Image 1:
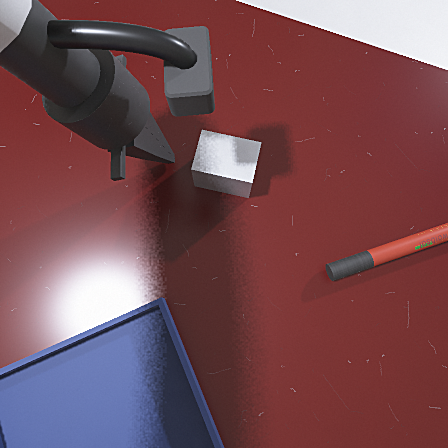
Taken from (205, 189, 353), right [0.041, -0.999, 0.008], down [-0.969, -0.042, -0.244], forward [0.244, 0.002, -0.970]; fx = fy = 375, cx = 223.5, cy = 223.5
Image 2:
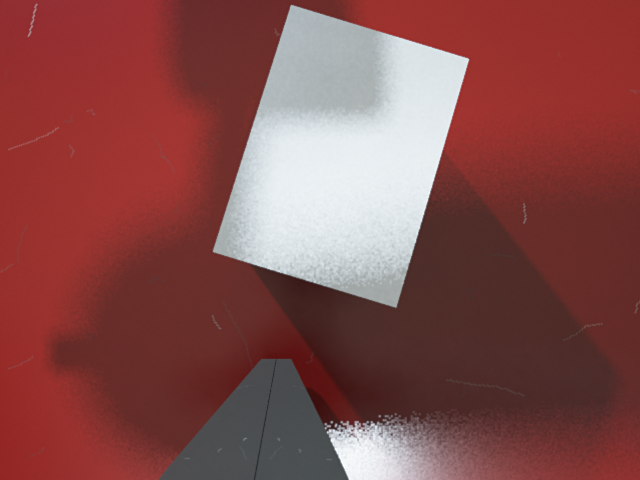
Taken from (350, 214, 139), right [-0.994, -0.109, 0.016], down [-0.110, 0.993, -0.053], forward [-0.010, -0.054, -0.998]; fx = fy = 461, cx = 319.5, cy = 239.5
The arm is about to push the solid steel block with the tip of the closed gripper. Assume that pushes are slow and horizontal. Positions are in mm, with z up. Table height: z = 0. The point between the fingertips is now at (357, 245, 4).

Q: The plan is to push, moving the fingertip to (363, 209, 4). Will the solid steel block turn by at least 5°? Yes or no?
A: Yes

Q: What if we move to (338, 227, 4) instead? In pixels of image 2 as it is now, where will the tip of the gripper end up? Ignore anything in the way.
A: (350, 313)

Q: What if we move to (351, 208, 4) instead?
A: (310, 244)
